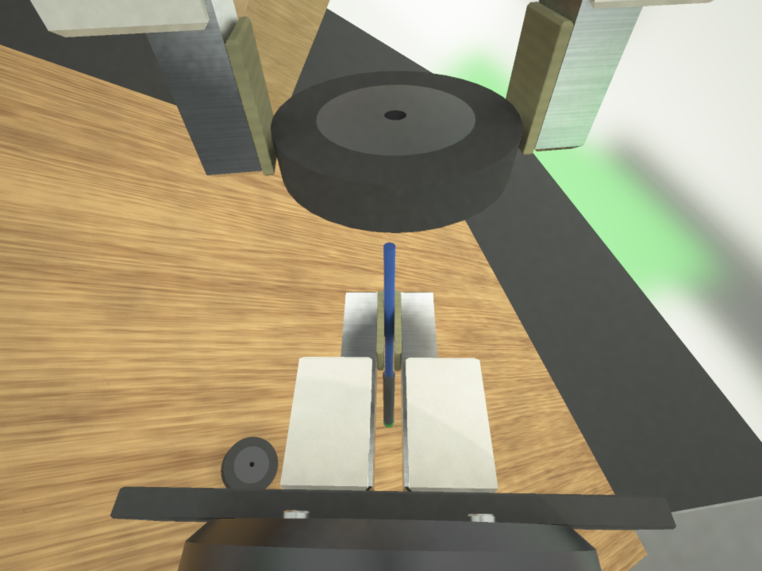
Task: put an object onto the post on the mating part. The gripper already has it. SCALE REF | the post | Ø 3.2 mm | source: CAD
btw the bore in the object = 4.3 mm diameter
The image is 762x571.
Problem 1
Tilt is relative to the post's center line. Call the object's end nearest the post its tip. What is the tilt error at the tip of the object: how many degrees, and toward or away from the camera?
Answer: 4° away from the camera
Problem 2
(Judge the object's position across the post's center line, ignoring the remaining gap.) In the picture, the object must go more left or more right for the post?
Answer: More left
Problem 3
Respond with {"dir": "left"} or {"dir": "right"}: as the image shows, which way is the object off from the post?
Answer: {"dir": "right"}
